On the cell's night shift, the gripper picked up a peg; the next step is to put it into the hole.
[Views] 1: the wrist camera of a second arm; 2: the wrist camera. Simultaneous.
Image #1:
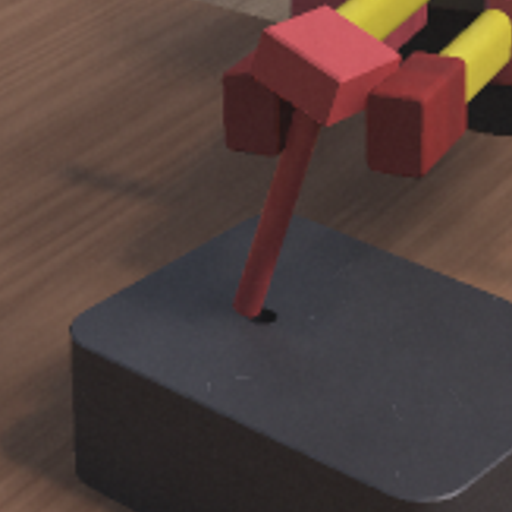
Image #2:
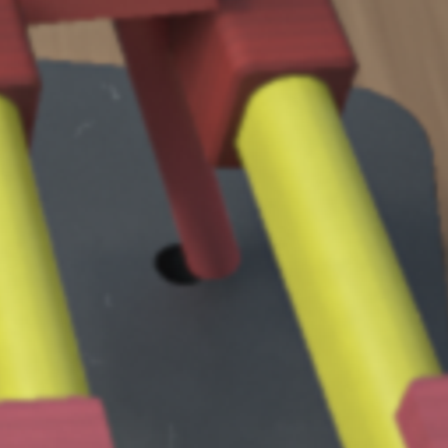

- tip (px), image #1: (246, 307)
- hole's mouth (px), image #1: (262, 316)
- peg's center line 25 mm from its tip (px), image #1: (286, 185)
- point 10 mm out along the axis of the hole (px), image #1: (263, 263)
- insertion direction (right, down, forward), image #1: [-0.03, 0.85, 0.53]
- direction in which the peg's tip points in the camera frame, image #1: [-0.27, 0.75, 0.60]
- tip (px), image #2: (213, 258)
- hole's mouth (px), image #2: (180, 264)
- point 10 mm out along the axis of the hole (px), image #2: (190, 197)
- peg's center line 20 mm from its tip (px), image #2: (173, 127)
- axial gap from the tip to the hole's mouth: 0.8 mm
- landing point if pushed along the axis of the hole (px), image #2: (212, 263)
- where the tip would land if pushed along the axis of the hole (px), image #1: (246, 311)

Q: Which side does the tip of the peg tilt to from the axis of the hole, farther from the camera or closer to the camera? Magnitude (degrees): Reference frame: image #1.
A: 7° farther

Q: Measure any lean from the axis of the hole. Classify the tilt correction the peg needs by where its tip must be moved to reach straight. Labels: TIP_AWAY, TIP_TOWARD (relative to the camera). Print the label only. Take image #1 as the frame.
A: TIP_TOWARD

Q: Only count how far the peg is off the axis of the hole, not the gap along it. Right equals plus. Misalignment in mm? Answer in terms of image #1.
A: -2.6 mm

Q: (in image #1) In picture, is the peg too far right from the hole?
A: No

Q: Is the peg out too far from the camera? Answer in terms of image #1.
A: Yes

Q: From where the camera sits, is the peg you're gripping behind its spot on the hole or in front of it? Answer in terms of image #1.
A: Behind

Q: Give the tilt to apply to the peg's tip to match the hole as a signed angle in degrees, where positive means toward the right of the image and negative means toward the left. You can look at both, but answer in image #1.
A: +14°

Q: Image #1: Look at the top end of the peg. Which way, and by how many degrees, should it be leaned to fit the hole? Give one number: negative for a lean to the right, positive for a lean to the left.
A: +14°
